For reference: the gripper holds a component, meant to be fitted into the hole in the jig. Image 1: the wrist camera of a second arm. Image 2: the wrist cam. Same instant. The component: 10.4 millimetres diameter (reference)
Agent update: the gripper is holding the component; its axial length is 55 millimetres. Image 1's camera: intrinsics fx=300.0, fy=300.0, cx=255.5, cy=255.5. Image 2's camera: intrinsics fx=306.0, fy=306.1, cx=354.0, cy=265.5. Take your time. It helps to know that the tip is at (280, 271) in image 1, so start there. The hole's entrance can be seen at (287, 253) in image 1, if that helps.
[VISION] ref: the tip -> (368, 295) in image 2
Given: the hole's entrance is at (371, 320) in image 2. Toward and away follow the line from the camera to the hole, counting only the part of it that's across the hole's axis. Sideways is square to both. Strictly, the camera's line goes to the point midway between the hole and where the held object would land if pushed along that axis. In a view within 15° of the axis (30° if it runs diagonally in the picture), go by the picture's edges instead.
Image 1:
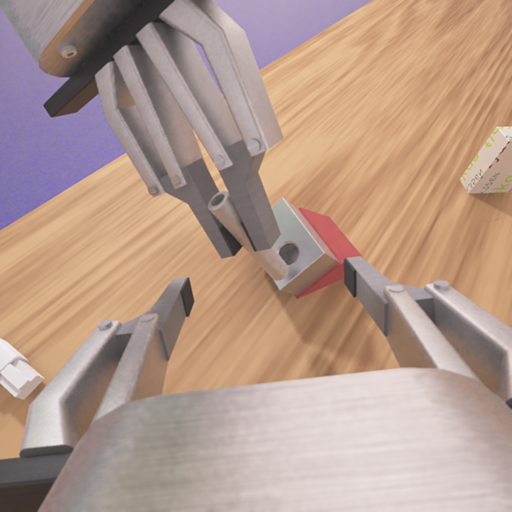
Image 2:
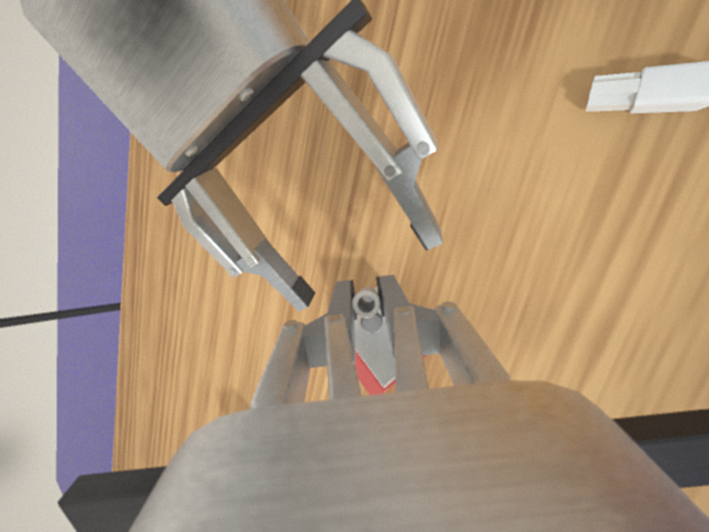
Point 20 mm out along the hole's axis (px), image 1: (268, 244)
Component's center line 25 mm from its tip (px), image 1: (255, 243)
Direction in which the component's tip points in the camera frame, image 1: [0.51, 0.56, 0.65]
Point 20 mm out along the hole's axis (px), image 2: (370, 311)
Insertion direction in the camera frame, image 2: [0.08, 0.39, 0.92]
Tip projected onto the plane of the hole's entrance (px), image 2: (369, 300)
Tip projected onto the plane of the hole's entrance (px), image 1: (287, 274)
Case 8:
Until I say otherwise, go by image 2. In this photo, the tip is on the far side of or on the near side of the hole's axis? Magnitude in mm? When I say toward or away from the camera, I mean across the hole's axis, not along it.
12.1 mm to the far side
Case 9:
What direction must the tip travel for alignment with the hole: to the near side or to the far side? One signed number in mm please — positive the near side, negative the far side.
12.1
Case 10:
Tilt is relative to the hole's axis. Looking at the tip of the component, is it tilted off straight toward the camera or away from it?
Away
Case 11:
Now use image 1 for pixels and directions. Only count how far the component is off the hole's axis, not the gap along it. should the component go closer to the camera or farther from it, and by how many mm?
farther from the camera, 5.9 mm
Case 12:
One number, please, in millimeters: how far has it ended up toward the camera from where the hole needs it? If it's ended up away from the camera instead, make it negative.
+5.9 mm
